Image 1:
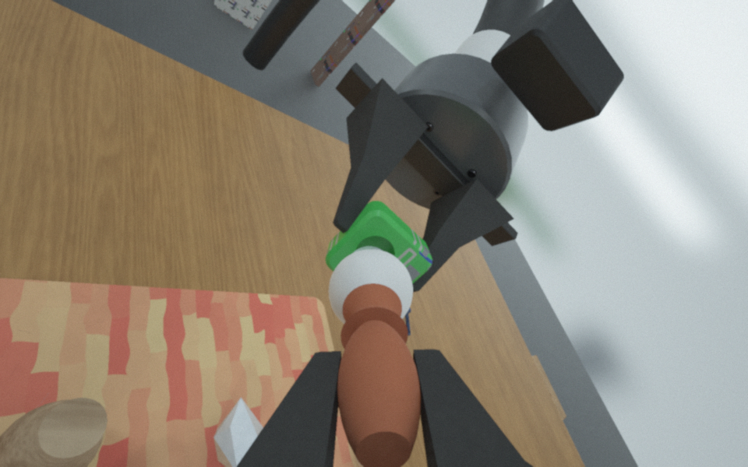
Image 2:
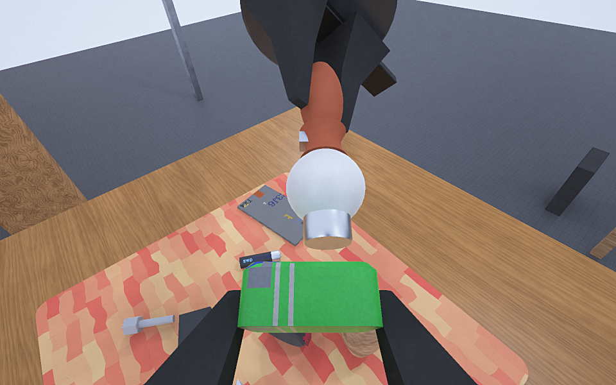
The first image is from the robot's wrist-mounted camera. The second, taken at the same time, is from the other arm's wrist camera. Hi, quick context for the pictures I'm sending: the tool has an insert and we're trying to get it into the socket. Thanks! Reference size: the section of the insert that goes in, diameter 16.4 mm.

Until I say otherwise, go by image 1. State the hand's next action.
Move the insert 2.7 mm right. Then slide it straight in.

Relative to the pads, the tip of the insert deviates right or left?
Left

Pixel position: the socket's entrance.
(375,254)

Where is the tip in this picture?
(368,264)

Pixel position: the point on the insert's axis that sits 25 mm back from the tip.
(371,297)

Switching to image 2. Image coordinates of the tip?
(328,243)

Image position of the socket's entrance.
(322,272)

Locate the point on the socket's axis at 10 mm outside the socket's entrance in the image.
(322,241)

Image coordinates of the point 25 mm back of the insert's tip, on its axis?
(324,177)

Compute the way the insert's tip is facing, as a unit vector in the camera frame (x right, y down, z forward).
[0.02, 0.90, -0.44]

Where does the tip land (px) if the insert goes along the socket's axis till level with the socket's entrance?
(329,274)

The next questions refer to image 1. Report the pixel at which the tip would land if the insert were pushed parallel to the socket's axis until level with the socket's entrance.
(368,254)

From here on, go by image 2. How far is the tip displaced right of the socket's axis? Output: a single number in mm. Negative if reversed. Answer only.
1.9
